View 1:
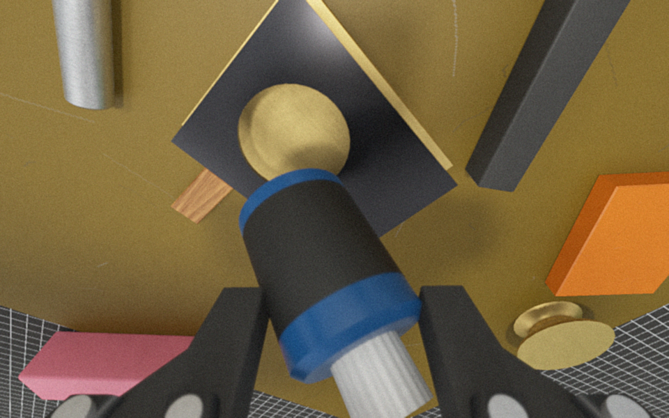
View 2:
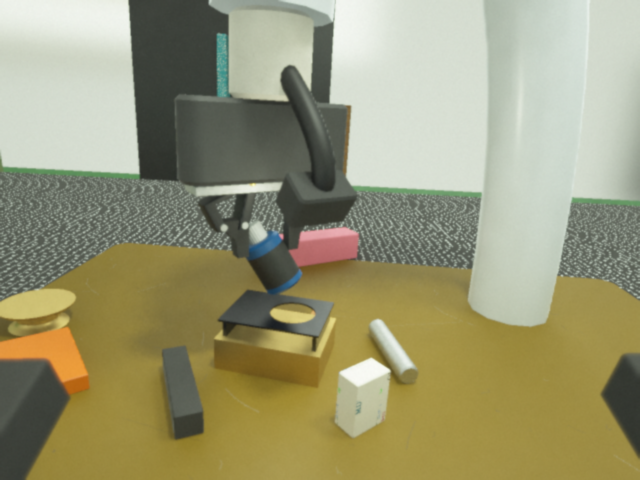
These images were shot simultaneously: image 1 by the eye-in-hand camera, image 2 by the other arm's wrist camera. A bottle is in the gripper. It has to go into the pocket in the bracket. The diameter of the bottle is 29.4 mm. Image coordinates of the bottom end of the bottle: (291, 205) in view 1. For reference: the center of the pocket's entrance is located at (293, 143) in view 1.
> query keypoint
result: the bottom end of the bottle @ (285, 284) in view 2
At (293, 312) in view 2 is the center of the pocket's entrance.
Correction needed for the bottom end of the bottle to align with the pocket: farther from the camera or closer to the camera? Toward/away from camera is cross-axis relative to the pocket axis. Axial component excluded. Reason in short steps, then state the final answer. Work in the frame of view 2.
View 2: leading end at (285, 284), pocket at (293, 312)
View 1: leading end at (291, 205), pocket at (293, 143)
Let g be the gap along the axis, d the offset away from view 2's camera, and s the offset to the right in view 2
s ≈ -6.0 mm
In view 2 it looks 20.0 mm out along the axis: 0.89 g + 0.45 d = 20.0
In view 1 it looks 15.9 mm out along the axis: 0.4 g + 0.9 d - 0.16 s = 15.9
Solving: g = 18.2 mm, d = 8.5 mm
Final answer: Closer

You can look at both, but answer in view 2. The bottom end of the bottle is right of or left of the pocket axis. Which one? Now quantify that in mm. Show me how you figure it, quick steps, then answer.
Leading end at (285, 284), pocket at (293, 312)
Gap along the axis ≈ 18.2 mm
Pushed straight in, it lands at (285, 306)
Its miss has a component of 8.1 px left
Scale that way ≈ 1.34 px/mm
Offset = 8.1 / 1.34 = 6.0 mm
Final answer: Left, 6.0 mm

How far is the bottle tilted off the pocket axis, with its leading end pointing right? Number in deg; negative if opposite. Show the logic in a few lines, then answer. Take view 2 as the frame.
Leading end at (285, 284)
50 mm back along its center line: (251, 227)
If it were straight, that would be at (288, 219)
The difference has a component of 36.8 px left
At about 1.41 px/mm, that's 36.8 / 1.41 = 26.1 mm
Its rear end leans asin(26.1 / 50) = 31° that way, so its leading end points right
Final answer: +31

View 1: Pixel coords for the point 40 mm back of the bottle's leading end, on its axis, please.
(364, 350)

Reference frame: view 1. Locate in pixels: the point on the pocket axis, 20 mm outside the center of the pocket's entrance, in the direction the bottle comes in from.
(283, 174)

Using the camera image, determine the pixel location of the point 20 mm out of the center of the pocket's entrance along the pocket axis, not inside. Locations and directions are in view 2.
(294, 287)

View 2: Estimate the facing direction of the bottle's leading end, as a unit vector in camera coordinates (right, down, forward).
[0.47, 0.84, 0.27]

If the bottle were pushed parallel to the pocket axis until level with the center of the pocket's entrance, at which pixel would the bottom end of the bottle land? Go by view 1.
(299, 173)

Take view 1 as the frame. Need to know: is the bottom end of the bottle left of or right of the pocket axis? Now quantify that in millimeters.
Right, 4.0 mm

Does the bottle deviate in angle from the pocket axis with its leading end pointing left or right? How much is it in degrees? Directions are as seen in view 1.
Left, 30°

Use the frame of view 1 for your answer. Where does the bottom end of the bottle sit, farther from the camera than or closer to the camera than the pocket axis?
Farther

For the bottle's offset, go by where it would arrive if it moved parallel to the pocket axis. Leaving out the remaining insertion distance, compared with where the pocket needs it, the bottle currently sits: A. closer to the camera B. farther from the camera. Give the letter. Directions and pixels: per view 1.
B
